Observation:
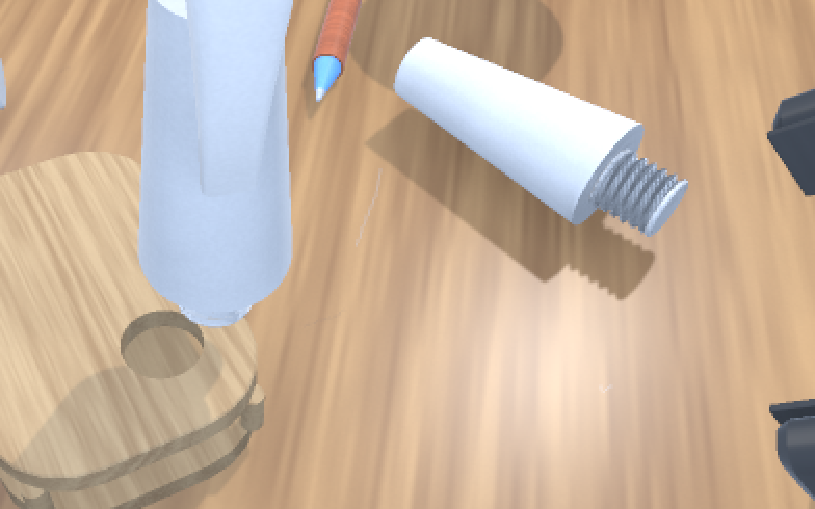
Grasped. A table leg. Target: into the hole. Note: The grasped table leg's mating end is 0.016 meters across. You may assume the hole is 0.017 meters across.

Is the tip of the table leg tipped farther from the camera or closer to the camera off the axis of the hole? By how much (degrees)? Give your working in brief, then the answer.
If it were straight, the table leg would be seen about 38° from end-on
It's seen about 32° from end-on
Its back end leans 38 - 32 = 6° closer to the camera, so its tip points farther from the camera
So: 6 deg farther

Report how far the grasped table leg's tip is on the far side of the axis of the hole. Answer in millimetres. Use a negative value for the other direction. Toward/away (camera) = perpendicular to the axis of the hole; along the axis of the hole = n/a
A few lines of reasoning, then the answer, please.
Tip at (215, 294), hole at (162, 343)
Gap along the axis ≈ 11.1 mm
Pushed straight in, it lands at (216, 328)
Its miss has a component of 11.3 px farther from the camera
Scale that way ≈ 3.97 px/mm
Offset = 11.3 / 3.97 = 2.8 mm
So: 2.8

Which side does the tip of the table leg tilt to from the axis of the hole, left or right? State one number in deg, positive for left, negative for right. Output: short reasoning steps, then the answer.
Tip at (215, 294)
20 mm back along its center line: (215, 234)
If it were straight, that would be at (213, 224)
The difference has a component of 1.2 px right
At about 5.63 px/mm, that's 1.2 / 5.63 = 0.2 mm
Its back end leans asin(0.2 / 20) = 1° that way, so its tip points left
So: 1

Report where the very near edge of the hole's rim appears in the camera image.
(163, 378)

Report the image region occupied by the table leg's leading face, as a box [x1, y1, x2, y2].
[178, 263, 252, 326]

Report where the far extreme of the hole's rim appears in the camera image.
(160, 310)

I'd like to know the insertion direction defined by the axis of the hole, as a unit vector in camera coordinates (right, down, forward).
[0.02, 0.61, 0.79]

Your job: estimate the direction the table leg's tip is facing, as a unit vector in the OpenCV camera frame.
[0.00, 0.52, 0.85]
